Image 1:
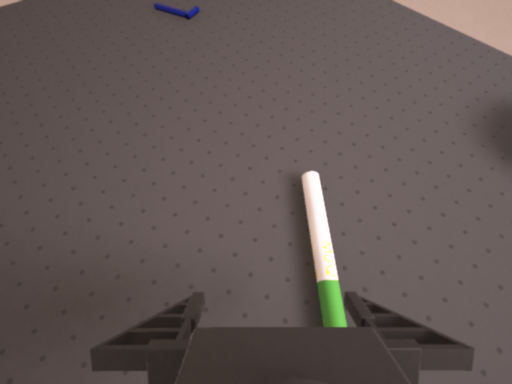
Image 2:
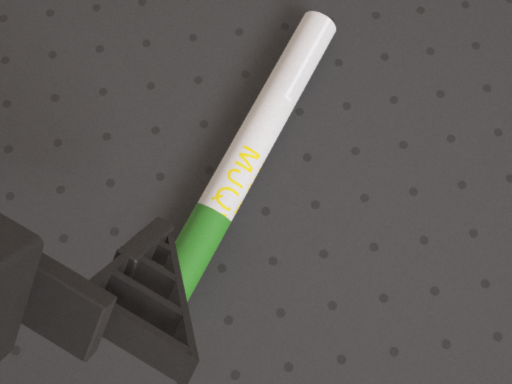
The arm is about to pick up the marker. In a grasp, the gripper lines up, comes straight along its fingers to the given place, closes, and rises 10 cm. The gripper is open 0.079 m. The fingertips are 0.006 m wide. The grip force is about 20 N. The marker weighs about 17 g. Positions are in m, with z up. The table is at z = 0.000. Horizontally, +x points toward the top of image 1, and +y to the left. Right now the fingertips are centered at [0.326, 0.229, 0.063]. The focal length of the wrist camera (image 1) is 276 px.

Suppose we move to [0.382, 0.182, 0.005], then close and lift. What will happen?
It's held firmly, and lifts cleanly.

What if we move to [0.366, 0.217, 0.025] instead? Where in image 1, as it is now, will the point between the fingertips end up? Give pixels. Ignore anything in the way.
[285, 253]

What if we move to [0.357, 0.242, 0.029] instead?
[252, 262]
